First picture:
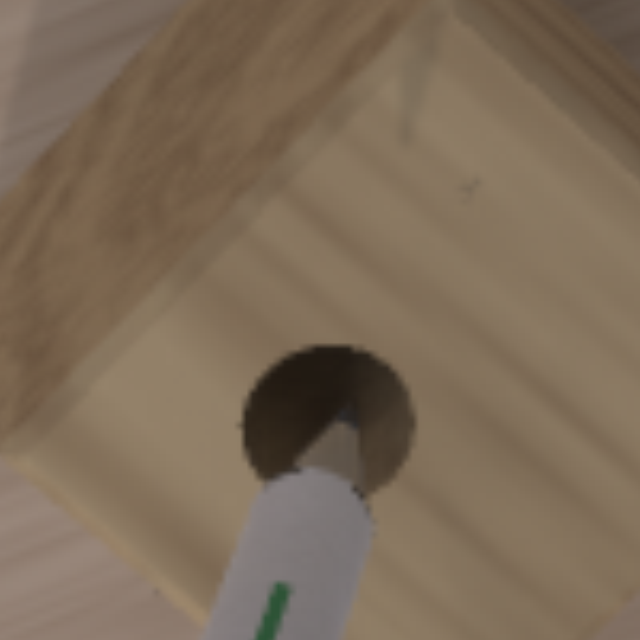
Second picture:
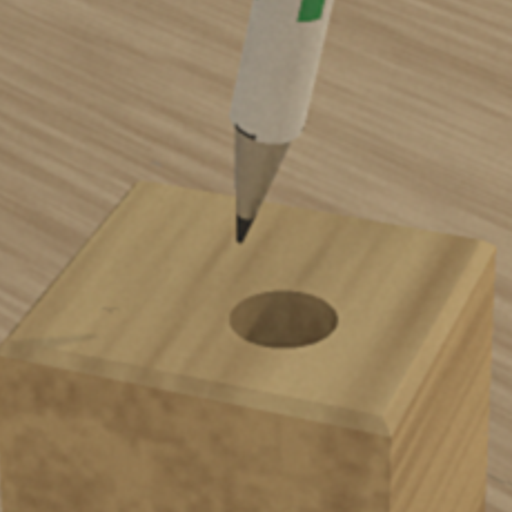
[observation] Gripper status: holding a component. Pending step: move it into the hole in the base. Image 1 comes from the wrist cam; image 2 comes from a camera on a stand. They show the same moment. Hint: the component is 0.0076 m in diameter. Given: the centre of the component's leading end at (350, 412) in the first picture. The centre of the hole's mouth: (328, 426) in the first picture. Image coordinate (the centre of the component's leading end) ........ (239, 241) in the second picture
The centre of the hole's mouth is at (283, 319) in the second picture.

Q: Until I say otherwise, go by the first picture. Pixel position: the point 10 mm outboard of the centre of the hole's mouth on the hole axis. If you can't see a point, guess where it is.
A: (344, 479)
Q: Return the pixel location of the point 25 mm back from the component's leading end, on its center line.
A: (290, 585)
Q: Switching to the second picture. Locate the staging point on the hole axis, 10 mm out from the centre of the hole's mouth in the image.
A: (283, 238)
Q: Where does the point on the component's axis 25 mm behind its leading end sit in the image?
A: (281, 54)
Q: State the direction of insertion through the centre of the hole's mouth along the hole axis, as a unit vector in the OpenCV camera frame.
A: [0.04, 0.90, 0.44]
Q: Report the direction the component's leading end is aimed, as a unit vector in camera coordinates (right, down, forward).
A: [-0.13, 0.78, 0.61]
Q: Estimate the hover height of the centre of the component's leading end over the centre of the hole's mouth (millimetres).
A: 11 mm
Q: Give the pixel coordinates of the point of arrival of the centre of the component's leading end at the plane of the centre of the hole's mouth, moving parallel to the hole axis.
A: (240, 327)
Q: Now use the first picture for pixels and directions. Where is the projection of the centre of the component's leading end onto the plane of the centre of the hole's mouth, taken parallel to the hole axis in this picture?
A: (332, 358)
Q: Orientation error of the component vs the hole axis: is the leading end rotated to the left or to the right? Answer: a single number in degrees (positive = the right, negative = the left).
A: +15.1
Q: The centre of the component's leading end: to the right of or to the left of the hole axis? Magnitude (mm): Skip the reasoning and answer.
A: Right, 2 mm
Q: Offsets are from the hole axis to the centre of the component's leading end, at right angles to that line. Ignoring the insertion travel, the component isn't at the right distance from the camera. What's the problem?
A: It's too close to the camera.
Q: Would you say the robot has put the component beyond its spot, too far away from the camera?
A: No
